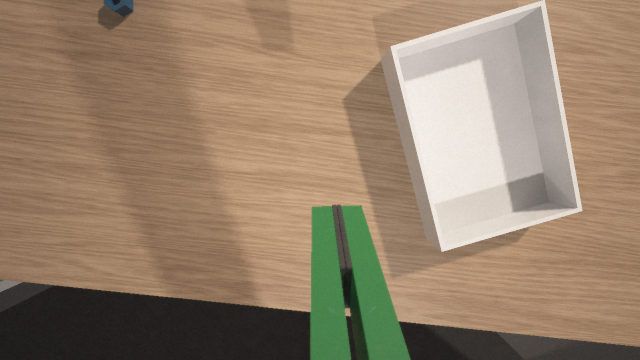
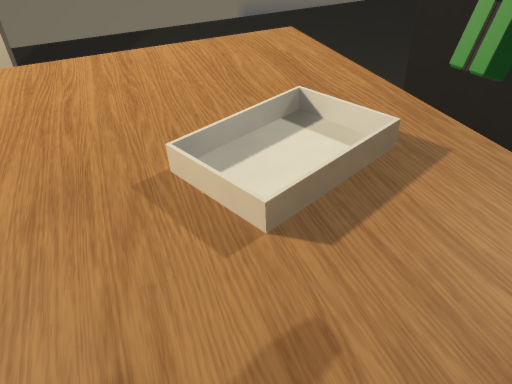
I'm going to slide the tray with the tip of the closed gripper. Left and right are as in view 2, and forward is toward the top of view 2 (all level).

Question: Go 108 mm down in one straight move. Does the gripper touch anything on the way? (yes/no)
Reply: no
